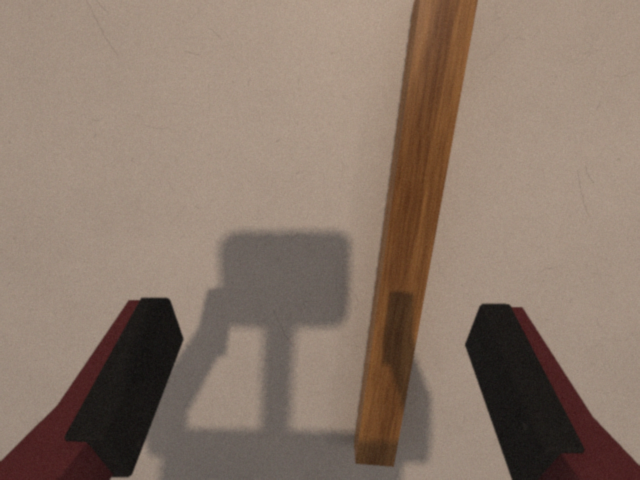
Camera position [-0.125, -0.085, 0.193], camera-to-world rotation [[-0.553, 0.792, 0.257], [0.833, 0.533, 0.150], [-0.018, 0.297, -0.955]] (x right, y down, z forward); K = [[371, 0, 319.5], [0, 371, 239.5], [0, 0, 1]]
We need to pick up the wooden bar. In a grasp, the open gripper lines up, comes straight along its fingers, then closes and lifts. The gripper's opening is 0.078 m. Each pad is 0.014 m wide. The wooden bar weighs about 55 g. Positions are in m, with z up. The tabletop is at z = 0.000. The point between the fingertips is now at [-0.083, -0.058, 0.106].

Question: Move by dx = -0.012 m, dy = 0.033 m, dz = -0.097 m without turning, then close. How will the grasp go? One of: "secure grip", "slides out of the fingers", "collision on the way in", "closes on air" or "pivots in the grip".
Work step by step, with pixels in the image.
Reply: Open fingertips: [315, 240] and [465, 242]
Their height above the table: 0.008 m
Way in: clear.
The fingers overlap it by 0.010 m from their tips.
Width at the pads: 0.024 m
Once gripped, the pads press on it head-on.
Weight: about 55 g
Center of mass: [402, 270]
The pads can hold that.
Answer: secure grip
